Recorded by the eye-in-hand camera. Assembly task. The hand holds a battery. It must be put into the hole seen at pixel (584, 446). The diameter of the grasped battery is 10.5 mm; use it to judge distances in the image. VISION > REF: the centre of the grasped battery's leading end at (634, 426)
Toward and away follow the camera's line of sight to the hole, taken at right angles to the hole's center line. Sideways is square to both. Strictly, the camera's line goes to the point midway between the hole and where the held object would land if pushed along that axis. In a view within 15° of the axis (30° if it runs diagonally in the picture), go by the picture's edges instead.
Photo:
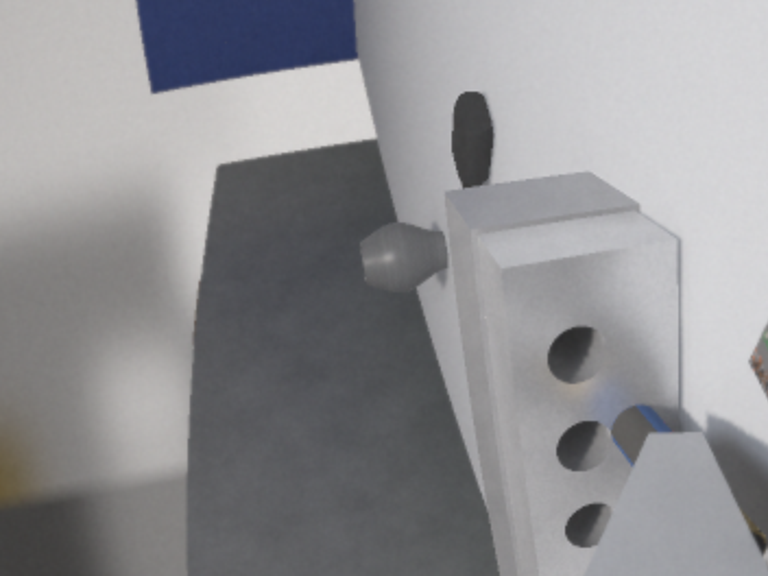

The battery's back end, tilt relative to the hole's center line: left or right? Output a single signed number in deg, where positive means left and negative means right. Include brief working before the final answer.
Tip at (634, 426)
10 mm back along its center line: (654, 451)
If it were straight, that would be at (654, 451)
The difference has a component of 0.2 px right
At about 5.16 px/mm, that's 0.2 / 5.16 = 0.0 mm
Its back end leans asin(0.0 / 10) = 0° that way
=> 0

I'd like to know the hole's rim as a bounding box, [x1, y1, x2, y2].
[556, 420, 612, 471]

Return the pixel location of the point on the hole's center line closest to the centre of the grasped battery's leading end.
(584, 447)

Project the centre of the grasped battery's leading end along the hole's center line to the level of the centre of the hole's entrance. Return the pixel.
(634, 426)
